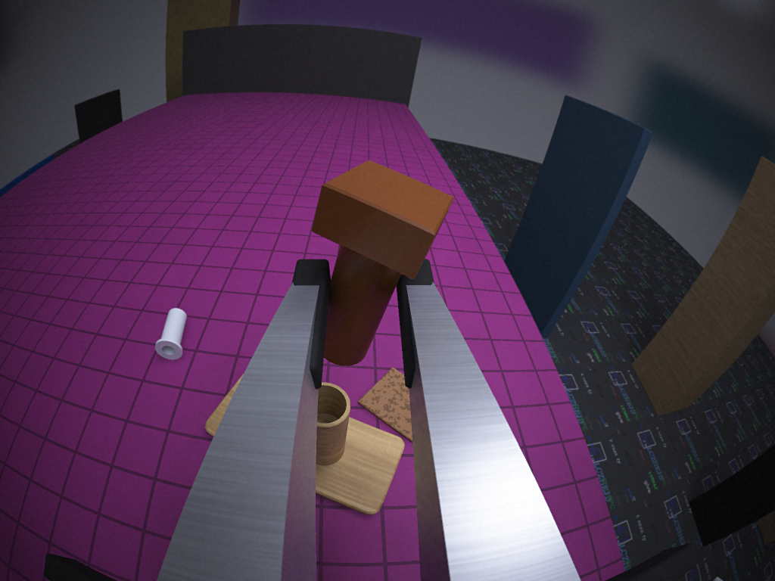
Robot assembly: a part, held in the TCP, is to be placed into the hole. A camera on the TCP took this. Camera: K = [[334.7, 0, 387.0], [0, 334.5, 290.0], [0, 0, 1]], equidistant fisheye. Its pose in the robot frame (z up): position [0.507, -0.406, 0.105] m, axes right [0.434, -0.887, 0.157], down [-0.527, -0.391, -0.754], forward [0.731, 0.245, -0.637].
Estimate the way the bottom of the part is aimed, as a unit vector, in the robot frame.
[-0.07, 0.13, -0.99]

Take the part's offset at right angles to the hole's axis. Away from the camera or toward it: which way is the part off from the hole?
toward

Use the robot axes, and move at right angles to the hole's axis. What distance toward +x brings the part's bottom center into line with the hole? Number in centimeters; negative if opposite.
-0.1

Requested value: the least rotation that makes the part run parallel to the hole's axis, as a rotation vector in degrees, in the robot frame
[-8, -4, 0]

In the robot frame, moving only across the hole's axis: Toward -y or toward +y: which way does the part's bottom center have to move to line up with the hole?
+y

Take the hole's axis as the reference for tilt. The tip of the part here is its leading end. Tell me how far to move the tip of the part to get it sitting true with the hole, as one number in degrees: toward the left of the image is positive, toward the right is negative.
-9°

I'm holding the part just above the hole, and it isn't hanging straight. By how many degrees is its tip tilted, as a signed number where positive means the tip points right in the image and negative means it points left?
-9°

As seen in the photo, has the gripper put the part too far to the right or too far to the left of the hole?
It has put it too far to the right.

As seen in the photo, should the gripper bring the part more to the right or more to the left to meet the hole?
It should bring it more to the left.
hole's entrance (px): (324,403)
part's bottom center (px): (341,344)
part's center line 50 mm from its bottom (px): (391,202)
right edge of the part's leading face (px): (367,348)

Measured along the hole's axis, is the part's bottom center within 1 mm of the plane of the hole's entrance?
no
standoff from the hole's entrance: 4.2 cm
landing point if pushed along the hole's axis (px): (336,409)
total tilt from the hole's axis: 9°
